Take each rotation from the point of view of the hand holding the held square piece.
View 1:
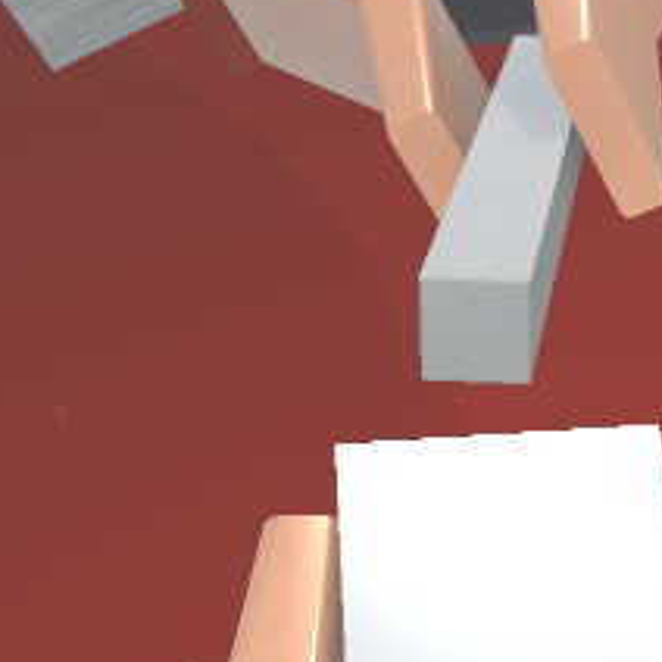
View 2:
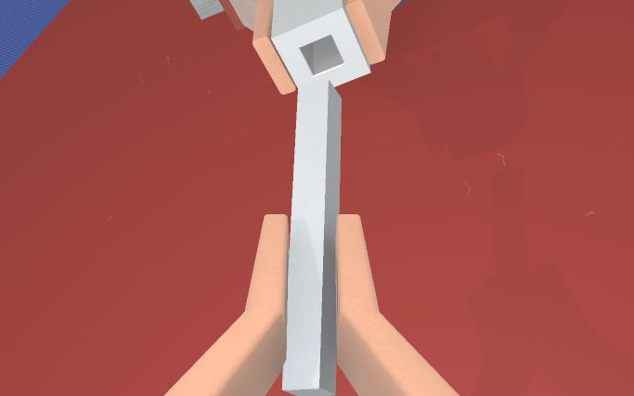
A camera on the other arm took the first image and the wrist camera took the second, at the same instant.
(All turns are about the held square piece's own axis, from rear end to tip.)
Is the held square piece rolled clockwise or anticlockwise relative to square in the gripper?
anticlockwise

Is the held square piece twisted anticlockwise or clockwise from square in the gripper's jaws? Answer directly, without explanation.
anticlockwise

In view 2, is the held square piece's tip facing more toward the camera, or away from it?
away
